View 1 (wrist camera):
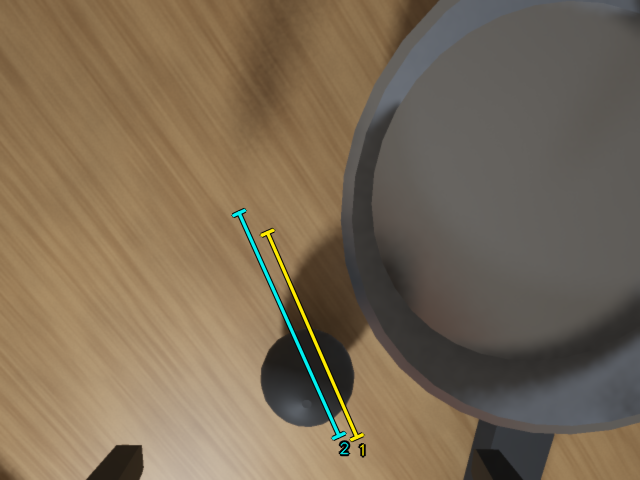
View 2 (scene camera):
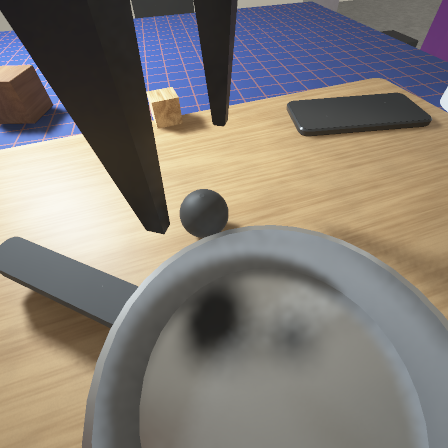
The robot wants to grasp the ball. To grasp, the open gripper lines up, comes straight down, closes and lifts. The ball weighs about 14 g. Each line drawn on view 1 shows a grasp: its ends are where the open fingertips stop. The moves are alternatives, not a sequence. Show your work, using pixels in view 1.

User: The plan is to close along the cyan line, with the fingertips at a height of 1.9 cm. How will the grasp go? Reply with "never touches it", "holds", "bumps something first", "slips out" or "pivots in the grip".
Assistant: Open fingertips: (239, 212) and (338, 435)
Way in: clear.
The fingers overlap it by 1.6 cm from their tips.
Width at the pads: 3.4 cm
Once gripped, the pads press on it about 10° from head-on.
Weight: about 14 g
Center of mass: (307, 376), 0.2 cm horizontally from the middle of where it's gripped
The pads can hold that.
Answer: holds

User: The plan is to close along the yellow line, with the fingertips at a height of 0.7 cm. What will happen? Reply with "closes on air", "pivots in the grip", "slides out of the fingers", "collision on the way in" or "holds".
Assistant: Open fingertips: (267, 232) and (356, 437)
Way in: clear.
The fingers overlap it by 2.8 cm from their tips.
Width at the pads: 3.5 cm
Once gripped, the pads press on it about 10° from head-on.
Weight: about 14 g
Center of mass: (307, 376), 0.6 cm horizontally from the middle of where it's gripped
The pads can hold that.
Answer: holds
